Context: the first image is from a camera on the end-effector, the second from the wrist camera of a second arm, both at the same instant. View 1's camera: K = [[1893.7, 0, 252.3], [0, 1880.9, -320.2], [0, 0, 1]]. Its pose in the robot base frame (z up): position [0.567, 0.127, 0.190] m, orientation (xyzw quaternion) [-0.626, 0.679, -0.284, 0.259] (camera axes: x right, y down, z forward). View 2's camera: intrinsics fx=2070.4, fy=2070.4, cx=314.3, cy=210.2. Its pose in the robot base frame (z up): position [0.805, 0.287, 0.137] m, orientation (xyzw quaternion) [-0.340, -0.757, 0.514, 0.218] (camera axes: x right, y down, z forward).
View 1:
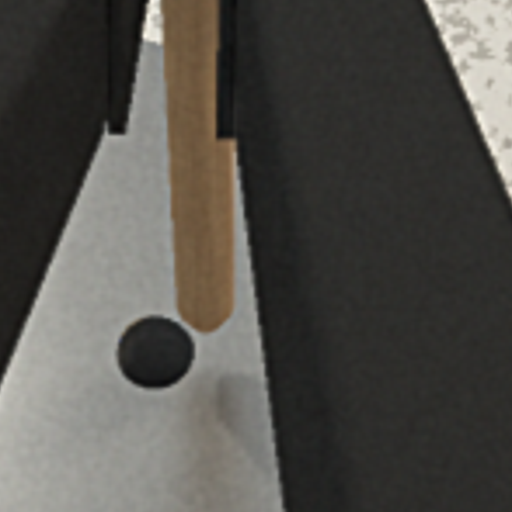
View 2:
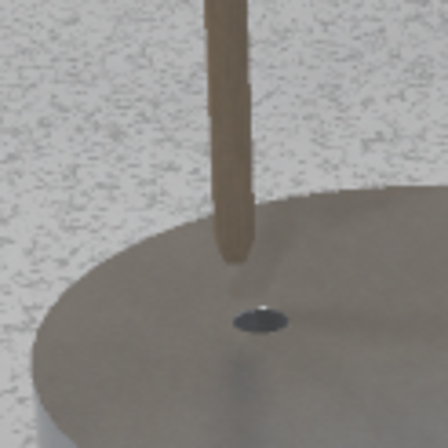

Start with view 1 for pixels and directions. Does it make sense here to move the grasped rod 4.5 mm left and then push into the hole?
Yes. It's already straight, so go ahead.
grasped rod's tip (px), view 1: (206, 318)
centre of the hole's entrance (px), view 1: (155, 351)
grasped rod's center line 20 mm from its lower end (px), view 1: (202, 198)
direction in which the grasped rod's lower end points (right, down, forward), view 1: [0.00, 0.71, 0.70]
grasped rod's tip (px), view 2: (235, 259)
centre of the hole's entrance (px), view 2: (261, 320)
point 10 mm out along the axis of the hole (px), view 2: (258, 244)
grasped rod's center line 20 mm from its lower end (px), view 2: (229, 103)
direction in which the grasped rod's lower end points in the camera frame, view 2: [0.02, 0.93, 0.38]
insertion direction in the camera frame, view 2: [0.02, 0.93, 0.38]
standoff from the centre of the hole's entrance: 6.5 mm
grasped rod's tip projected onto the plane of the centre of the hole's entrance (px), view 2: (237, 309)
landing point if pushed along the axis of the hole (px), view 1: (207, 353)

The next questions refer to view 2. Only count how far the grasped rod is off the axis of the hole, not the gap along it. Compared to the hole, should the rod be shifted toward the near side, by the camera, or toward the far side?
Toward the near side, 3.5 mm.

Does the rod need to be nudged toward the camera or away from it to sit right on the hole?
Toward it
